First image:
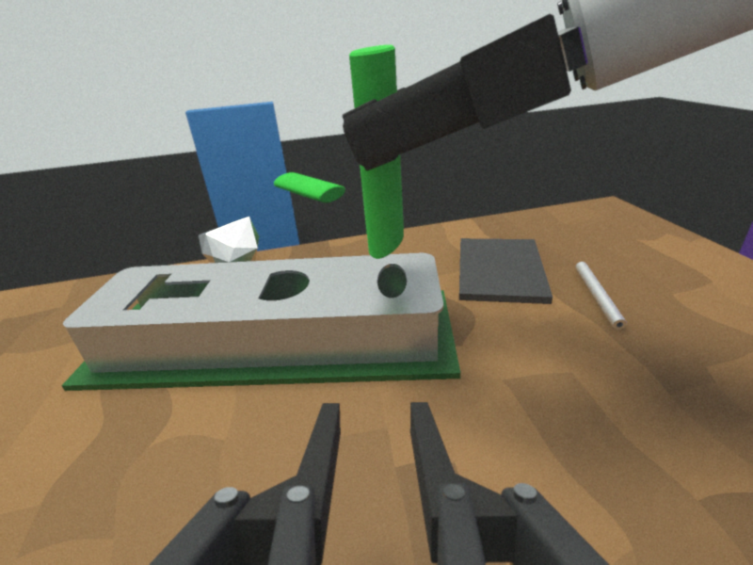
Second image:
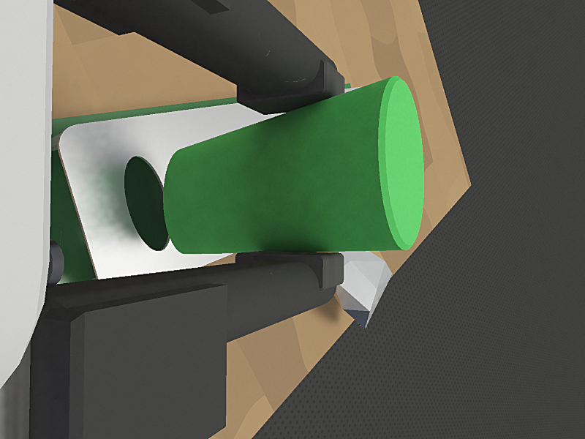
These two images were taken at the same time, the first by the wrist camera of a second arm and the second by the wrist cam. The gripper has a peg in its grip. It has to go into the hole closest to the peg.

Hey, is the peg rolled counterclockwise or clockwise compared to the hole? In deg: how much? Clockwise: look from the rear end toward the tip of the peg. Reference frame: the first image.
Clockwise, 17°
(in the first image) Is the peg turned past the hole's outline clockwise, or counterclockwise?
clockwise
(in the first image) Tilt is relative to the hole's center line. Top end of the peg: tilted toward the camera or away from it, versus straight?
Toward
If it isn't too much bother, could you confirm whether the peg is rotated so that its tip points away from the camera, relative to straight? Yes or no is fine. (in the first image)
Yes
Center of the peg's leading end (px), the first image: (386, 242)
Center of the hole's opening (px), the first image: (392, 279)
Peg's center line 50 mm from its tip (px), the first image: (380, 156)
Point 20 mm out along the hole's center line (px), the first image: (390, 250)
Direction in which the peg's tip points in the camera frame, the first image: [0.08, 0.84, 0.54]
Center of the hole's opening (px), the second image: (148, 204)
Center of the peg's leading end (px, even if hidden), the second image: (182, 201)
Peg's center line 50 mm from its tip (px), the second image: (267, 186)
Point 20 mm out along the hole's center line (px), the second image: (172, 201)
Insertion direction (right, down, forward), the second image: [-0.69, 0.04, 0.73]
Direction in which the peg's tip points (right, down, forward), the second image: [-0.68, 0.06, 0.73]
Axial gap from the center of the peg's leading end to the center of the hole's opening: 2.44 cm
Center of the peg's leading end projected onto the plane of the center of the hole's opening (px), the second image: (152, 205)
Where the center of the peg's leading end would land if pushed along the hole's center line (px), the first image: (389, 279)
